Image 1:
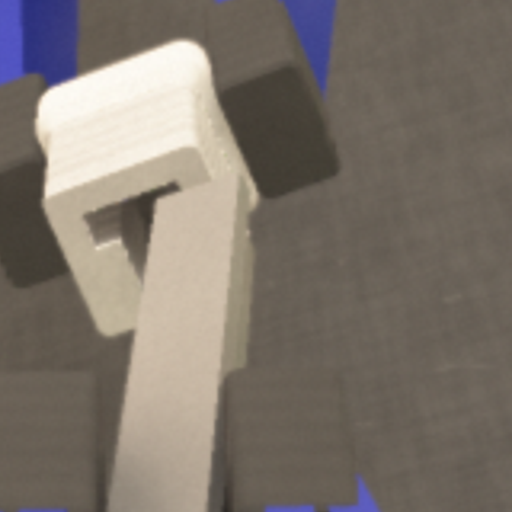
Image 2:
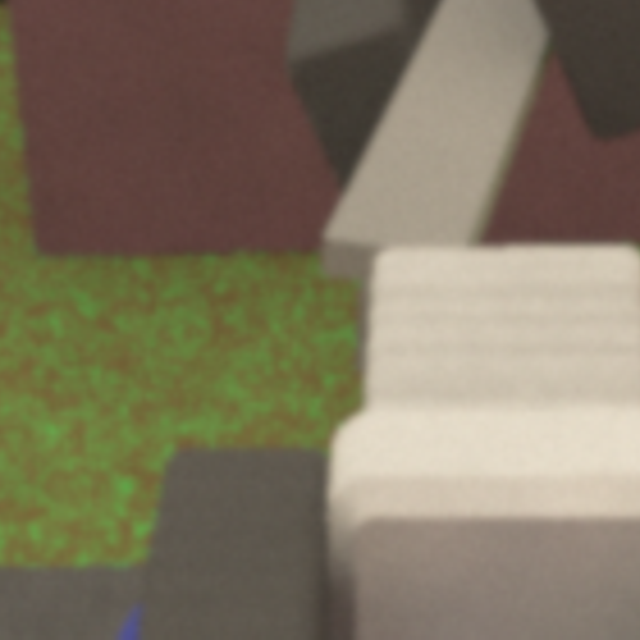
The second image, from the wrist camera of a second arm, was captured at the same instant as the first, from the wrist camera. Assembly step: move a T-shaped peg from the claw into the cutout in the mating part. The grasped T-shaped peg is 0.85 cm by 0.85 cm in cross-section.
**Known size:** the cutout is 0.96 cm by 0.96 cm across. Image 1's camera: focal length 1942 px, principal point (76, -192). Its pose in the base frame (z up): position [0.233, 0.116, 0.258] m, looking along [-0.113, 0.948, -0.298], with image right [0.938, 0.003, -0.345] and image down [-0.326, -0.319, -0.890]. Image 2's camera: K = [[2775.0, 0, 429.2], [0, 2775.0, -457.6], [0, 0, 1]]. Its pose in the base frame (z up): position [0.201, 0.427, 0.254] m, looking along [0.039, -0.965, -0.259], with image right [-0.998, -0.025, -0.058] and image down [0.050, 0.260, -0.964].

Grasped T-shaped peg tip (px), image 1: (217, 220)
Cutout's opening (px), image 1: (148, 241)
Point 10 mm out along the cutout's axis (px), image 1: (149, 293)
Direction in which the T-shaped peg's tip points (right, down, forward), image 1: [0.13, -0.42, 0.90]
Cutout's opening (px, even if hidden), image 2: (510, 362)
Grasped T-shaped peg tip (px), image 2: (388, 311)
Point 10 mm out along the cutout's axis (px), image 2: (509, 266)
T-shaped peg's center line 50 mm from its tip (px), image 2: (517, 10)
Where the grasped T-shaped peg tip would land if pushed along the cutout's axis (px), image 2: (386, 344)
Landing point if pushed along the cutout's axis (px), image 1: (216, 204)
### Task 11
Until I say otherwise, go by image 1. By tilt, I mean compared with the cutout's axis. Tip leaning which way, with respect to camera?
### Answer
Toward the camera.
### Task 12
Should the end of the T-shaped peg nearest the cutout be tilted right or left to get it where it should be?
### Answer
left
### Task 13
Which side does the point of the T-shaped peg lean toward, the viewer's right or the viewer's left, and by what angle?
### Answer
The viewer's right, 7°
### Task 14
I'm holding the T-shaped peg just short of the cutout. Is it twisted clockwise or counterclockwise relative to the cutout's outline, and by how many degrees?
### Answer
Counterclockwise, 4 degrees.
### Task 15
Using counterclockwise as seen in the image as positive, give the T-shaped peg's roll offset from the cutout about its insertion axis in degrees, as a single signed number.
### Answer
4
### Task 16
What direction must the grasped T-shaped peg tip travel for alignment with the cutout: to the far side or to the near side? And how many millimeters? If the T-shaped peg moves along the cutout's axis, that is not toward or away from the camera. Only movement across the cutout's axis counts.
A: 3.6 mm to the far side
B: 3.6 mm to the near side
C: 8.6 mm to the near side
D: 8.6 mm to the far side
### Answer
A
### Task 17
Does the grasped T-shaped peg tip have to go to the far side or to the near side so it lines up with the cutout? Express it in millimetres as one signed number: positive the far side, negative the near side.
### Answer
+3.6
